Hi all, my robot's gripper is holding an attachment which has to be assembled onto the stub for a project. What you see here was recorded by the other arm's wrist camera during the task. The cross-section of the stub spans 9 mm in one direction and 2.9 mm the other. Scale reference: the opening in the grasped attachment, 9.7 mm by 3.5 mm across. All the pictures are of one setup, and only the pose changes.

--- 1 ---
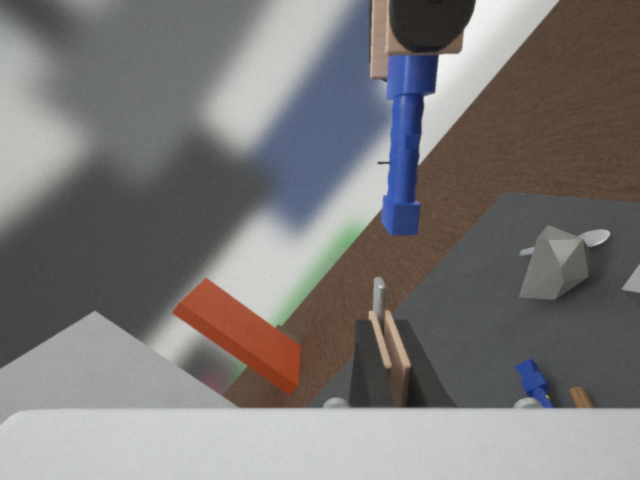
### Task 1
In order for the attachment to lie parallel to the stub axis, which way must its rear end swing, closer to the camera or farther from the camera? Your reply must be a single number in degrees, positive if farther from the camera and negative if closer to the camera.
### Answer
+5
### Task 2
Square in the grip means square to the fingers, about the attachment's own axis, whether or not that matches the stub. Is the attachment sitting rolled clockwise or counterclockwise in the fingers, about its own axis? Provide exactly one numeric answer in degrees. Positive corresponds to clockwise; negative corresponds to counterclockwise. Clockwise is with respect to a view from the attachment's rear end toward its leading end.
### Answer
-2
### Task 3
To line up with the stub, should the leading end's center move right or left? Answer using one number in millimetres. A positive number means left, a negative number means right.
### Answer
+5.0
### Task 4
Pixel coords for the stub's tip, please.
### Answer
(380, 281)
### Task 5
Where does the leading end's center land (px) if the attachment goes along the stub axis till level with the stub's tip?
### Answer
(395, 281)
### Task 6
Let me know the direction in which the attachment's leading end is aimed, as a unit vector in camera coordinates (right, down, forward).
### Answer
[0.02, 0.94, 0.34]

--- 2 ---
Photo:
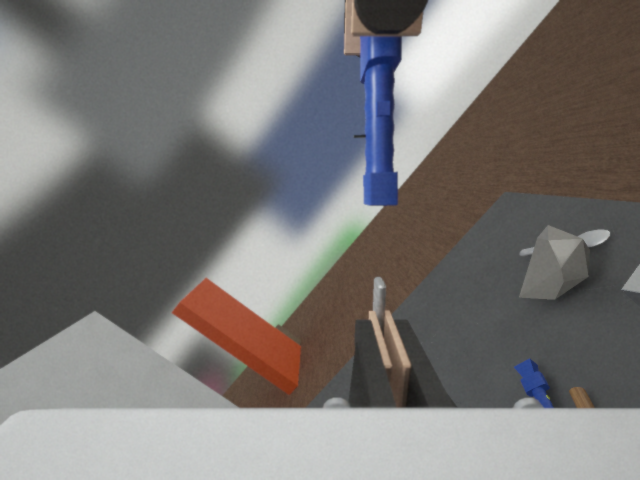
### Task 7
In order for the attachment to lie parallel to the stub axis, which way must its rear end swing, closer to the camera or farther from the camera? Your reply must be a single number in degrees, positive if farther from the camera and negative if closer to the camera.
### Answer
-6
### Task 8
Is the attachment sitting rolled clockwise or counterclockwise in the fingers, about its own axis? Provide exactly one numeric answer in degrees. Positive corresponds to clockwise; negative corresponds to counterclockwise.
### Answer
0
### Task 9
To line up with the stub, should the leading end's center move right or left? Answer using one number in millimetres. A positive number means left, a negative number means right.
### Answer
-1.2
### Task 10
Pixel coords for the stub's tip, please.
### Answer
(380, 281)
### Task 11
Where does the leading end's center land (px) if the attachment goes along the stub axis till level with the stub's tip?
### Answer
(376, 282)
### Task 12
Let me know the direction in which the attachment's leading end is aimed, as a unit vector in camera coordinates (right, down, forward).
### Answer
[0.03, 0.99, 0.16]

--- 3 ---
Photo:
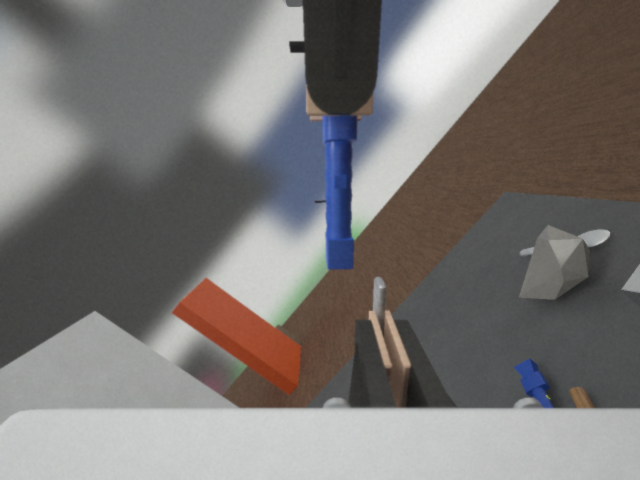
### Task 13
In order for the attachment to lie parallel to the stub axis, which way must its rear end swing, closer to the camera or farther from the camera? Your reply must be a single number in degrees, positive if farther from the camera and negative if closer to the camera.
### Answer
-3
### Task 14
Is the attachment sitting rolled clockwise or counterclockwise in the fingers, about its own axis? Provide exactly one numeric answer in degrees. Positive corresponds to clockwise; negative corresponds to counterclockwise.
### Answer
-2
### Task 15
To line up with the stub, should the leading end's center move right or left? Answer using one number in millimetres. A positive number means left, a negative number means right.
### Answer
-13.9
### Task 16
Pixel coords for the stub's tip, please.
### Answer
(380, 281)
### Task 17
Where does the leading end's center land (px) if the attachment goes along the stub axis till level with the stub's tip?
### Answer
(338, 280)
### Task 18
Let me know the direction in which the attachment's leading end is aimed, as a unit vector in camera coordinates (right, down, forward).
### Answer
[0.02, 0.97, 0.22]

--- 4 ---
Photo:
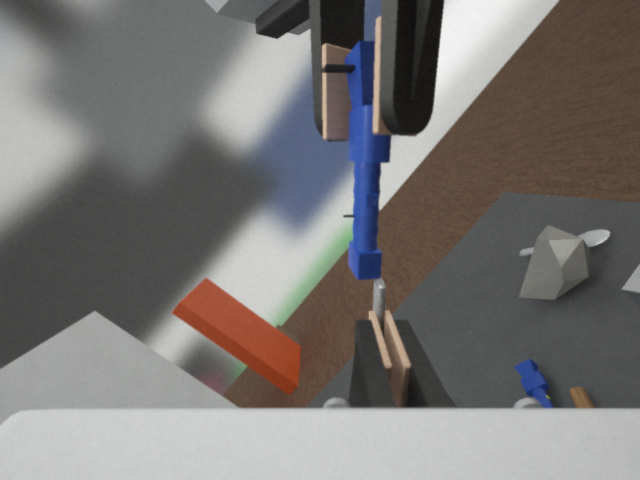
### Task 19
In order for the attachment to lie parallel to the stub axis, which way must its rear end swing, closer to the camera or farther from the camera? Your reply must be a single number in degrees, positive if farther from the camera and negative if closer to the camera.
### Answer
+2
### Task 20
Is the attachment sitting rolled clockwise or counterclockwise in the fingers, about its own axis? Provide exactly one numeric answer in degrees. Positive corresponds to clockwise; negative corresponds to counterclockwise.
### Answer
+29
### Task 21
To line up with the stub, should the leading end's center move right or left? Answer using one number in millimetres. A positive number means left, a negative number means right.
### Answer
-5.7
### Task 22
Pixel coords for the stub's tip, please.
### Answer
(380, 281)
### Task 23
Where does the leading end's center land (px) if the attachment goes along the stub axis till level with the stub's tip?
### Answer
(363, 273)
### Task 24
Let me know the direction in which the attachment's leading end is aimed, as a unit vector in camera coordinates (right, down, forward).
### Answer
[0.01, 0.95, 0.30]
